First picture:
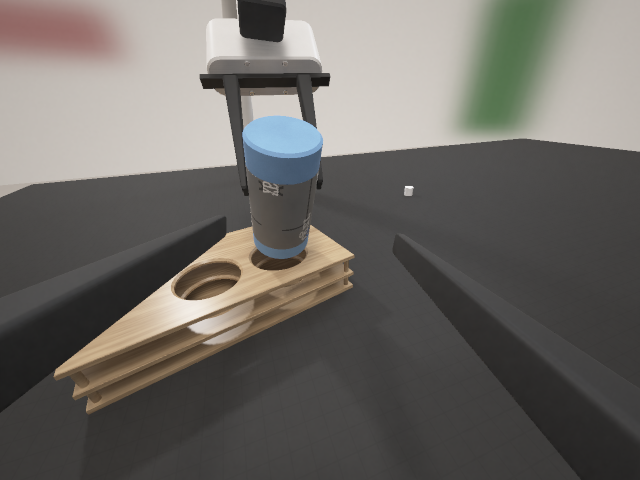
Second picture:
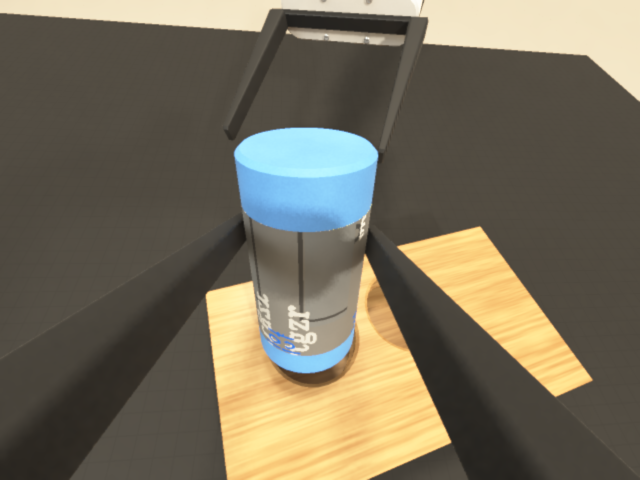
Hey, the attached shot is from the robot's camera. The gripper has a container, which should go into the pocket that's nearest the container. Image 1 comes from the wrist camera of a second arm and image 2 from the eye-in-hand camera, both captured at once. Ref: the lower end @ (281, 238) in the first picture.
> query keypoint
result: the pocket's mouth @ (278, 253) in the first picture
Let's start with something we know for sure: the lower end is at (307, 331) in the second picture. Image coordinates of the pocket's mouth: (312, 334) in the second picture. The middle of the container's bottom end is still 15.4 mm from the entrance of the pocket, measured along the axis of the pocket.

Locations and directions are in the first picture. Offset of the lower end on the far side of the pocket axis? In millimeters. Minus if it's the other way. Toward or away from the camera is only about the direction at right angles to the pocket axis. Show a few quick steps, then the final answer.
The first picture: lower end at (281, 238), pocket at (278, 253)
The second picture: lower end at (307, 331), pocket at (312, 334)
Let g be the gap along the axis, d the offset away from the first picture's camera, and s the offset to the right in the first picture
s ≈ 4.3 mm
In the first picture it looks 14.5 mm out along the axis: 0.85 g + 0.53 d - 0.01 s = 14.5
In the second picture it looks 0.8 mm out along the axis: 0.27 g - 0.95 d - 0.18 s = 0.8
Solving: g = 15.4 mm, d = 2.7 mm
Final answer: 2.7
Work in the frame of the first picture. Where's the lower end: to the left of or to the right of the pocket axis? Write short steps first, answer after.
Lower end at (281, 238), pocket at (278, 253)
Gap along the axis ≈ 15.4 mm
Pushed straight in, it lands at (282, 251)
Its miss has a component of 4.2 px right
Scale that way ≈ 0.98 px/mm
Offset = 4.2 / 0.98 = 4.3 mm
Final answer: right
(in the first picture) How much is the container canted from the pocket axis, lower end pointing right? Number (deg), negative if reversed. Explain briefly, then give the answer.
Lower end at (281, 238)
50 mm back along its center line: (282, 200)
If it were straight, that would be at (275, 190)
The difference has a component of 5.0 px right
At about 1.14 px/mm, that's 5.0 / 1.14 = 4.4 mm
Its back end leans asin(4.4 / 50) = 5° that way, so its lower end points left
Final answer: -5
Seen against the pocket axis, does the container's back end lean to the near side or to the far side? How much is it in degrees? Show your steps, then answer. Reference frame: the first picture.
If it were straight, the container would be seen about 62° from end-on
It's seen about 40° from end-on
Its back end leans 62 - 40 = 22° to the near side, so its lower end points to the far side
Final answer: 22 deg to the near side
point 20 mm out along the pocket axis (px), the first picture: (276, 235)
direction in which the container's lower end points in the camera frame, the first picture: [-0.14, 0.64, 0.76]
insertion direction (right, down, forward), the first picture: [0.03, 0.87, 0.49]
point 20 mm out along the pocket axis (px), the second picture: (315, 325)
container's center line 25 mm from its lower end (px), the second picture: (307, 301)
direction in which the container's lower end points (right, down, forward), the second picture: [-0.02, 0.83, 0.56]
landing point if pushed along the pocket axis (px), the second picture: (305, 338)
